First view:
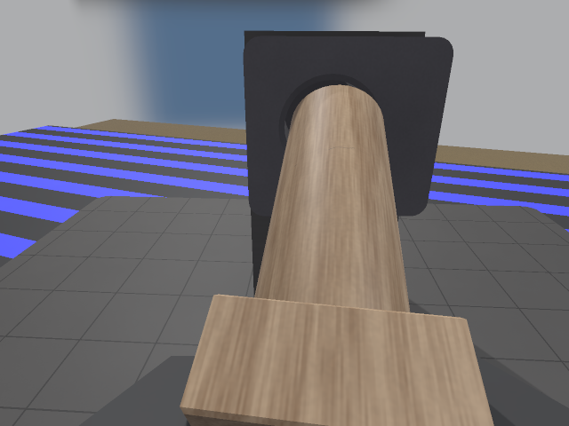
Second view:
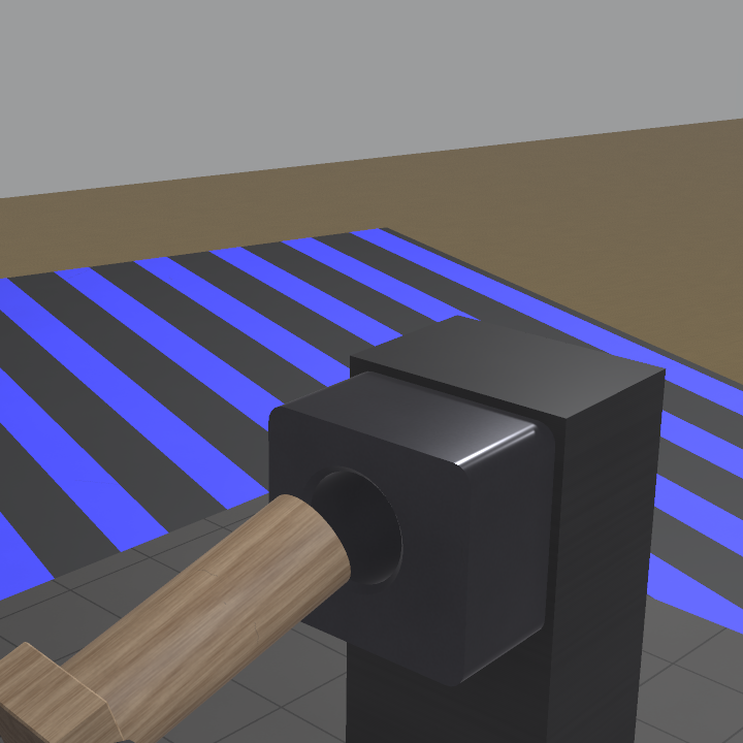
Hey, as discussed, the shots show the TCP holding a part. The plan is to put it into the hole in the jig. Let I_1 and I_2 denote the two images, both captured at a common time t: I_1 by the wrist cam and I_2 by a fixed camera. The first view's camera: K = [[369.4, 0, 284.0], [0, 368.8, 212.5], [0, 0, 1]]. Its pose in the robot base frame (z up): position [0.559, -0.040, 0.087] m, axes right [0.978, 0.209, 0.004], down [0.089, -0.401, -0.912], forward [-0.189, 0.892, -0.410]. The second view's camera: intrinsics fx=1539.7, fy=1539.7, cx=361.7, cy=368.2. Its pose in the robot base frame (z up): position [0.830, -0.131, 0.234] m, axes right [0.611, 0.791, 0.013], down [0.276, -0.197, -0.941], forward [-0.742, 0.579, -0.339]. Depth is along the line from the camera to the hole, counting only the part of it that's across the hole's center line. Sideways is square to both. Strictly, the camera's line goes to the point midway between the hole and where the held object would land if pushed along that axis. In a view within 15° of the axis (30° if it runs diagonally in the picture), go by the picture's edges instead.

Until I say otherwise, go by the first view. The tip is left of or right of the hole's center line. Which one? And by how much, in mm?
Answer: 0.0 mm
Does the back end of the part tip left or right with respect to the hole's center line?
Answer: Left
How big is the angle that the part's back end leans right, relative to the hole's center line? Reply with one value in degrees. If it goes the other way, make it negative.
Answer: -7.2
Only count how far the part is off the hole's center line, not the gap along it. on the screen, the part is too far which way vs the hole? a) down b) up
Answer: b
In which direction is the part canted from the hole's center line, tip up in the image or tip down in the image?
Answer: Up
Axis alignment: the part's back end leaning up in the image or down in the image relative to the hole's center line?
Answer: Down
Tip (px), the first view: [336, 128]
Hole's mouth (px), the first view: [330, 128]
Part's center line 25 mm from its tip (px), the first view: [334, 182]
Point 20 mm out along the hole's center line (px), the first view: [338, 142]
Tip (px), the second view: [311, 539]
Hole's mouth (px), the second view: [349, 530]
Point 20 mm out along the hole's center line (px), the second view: [297, 557]
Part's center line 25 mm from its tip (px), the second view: [237, 600]
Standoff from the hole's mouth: 14.7 mm
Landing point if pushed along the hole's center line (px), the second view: [350, 520]
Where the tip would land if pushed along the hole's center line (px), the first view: [330, 119]
